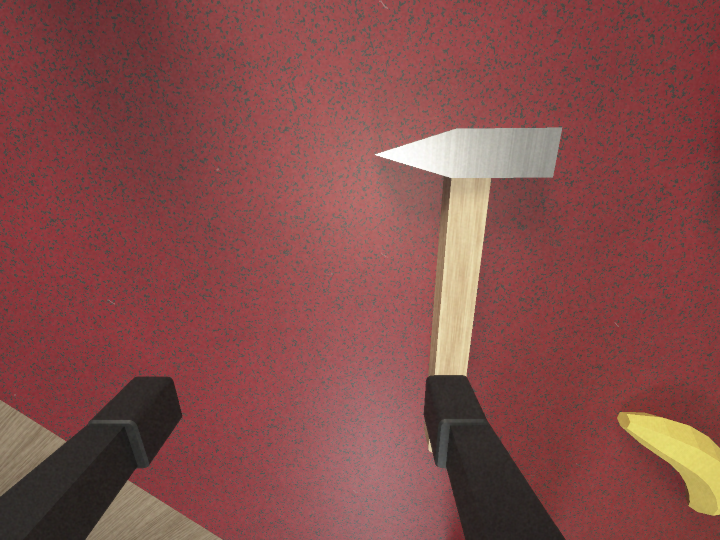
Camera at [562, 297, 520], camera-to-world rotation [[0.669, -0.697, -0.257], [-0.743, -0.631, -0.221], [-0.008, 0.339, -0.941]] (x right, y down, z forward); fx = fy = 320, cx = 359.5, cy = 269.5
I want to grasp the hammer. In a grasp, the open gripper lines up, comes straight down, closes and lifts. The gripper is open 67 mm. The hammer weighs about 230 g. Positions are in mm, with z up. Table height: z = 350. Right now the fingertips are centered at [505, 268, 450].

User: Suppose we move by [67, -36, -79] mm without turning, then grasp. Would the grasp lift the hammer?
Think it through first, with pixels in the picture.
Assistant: Open fingertips: [407, 237] and [549, 236]
Their height above the table: 21 mm
Way in: clear.
Between the pads: nothing. They close 5 mm short of it.
Answer: No
